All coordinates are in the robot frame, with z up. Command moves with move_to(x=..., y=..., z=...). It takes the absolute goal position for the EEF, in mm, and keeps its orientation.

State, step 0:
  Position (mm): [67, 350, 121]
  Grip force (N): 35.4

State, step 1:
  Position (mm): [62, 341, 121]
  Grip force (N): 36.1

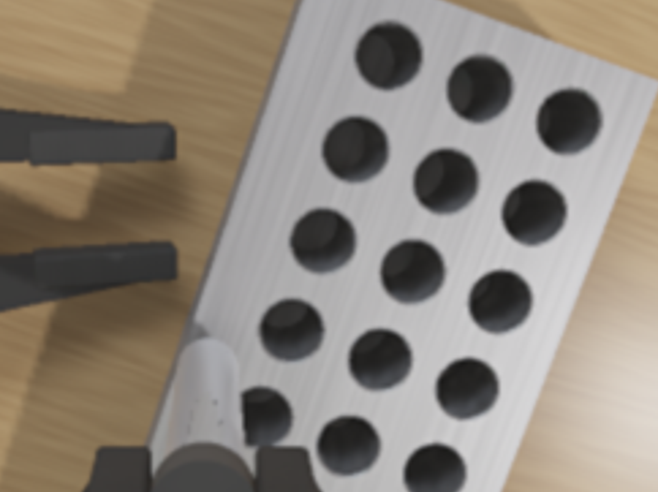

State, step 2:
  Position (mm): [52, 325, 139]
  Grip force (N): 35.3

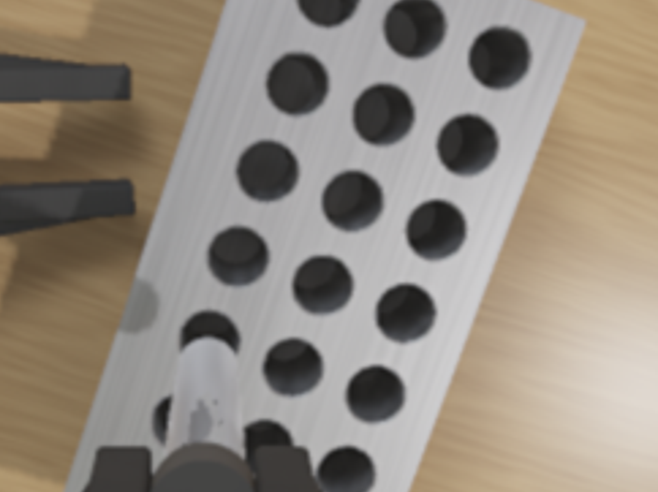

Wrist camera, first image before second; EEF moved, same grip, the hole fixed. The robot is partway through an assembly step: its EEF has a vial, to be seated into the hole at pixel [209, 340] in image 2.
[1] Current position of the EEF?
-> [52, 325, 139]
